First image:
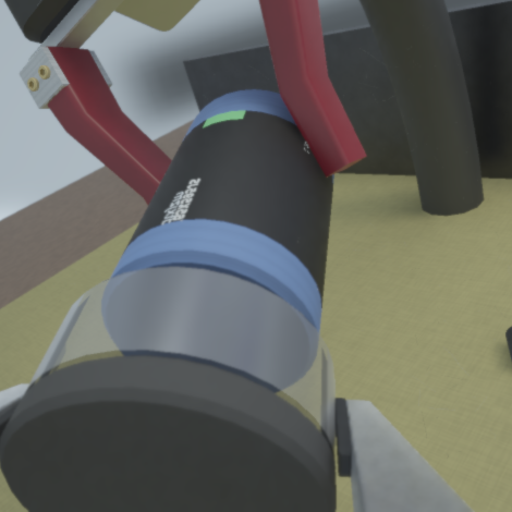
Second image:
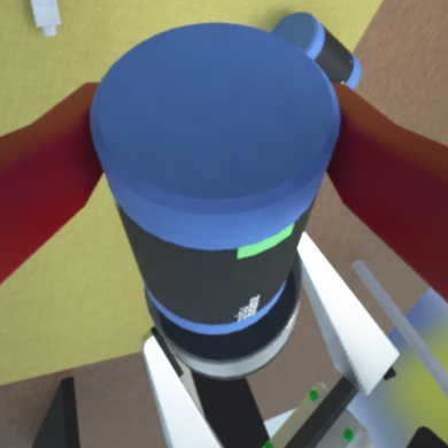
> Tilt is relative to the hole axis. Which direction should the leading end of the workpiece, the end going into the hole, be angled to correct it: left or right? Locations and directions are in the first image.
right
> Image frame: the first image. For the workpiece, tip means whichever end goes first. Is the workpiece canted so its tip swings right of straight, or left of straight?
Left
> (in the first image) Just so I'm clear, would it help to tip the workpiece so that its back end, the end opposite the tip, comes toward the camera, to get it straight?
No
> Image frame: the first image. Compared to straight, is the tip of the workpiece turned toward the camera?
No
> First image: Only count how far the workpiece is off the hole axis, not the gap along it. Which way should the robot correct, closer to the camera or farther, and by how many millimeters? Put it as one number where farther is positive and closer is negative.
-3 mm
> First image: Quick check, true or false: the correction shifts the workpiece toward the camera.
True
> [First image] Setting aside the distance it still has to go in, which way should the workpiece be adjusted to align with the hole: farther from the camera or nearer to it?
Nearer
